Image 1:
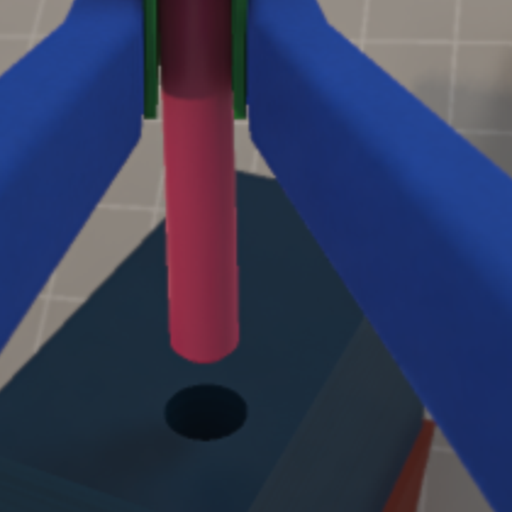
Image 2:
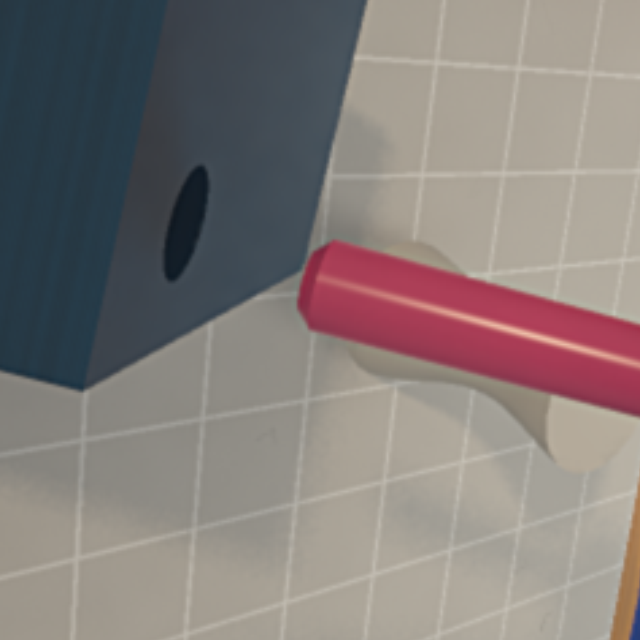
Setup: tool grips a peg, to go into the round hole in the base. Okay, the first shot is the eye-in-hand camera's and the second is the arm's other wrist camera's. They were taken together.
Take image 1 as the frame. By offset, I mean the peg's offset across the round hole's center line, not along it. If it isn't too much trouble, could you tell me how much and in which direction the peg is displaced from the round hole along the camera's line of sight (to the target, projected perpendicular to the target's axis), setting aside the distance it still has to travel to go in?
3.4 mm toward the camera
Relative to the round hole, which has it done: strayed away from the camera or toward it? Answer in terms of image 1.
toward
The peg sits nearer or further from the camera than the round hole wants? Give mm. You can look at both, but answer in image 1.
Nearer, 3.4 mm.
